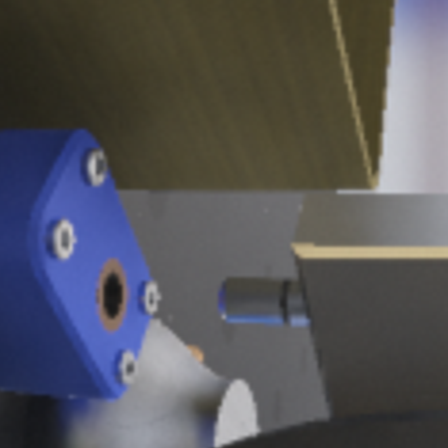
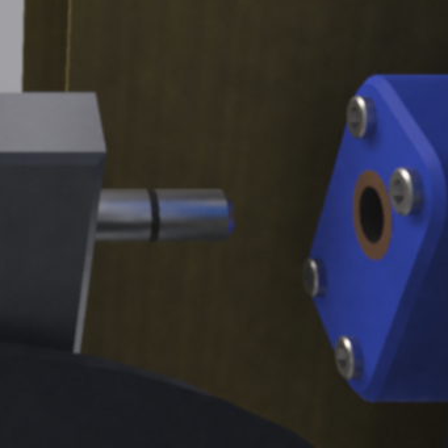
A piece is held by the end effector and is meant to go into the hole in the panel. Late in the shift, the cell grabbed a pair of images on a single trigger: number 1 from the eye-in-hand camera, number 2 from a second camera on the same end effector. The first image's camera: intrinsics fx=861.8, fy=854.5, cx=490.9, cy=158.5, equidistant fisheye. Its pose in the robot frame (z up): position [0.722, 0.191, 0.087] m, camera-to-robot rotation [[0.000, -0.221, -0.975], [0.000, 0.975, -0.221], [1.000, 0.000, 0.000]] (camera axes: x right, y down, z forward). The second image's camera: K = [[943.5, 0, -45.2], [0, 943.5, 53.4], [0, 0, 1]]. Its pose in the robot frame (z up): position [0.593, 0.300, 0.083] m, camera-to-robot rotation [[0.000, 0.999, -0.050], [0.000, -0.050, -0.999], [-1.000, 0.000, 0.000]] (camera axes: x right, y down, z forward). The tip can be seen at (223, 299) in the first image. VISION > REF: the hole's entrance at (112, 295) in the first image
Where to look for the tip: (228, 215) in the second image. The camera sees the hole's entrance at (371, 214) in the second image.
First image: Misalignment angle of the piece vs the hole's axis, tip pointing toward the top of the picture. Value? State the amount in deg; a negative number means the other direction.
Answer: 0.0
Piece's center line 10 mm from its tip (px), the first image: (293, 301)
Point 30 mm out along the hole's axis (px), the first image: (312, 302)
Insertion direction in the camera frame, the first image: [-1.00, 0.00, 0.00]
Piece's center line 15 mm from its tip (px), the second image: (104, 215)
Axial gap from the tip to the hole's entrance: 17 mm
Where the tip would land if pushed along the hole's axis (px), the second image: (371, 215)
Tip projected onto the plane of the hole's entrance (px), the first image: (112, 294)
